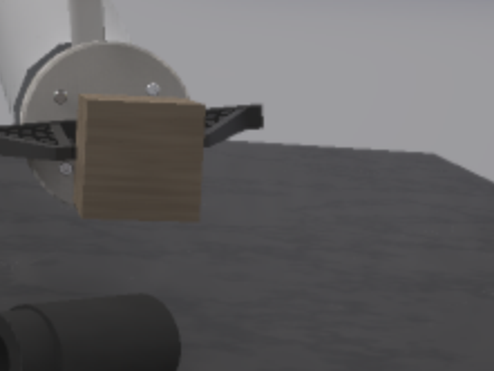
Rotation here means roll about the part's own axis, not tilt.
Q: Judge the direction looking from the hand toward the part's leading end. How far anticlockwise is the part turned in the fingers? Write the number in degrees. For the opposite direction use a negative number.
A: 7.2

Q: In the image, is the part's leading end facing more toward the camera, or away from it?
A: Toward

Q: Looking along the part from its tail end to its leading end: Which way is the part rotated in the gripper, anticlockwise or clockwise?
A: Anticlockwise
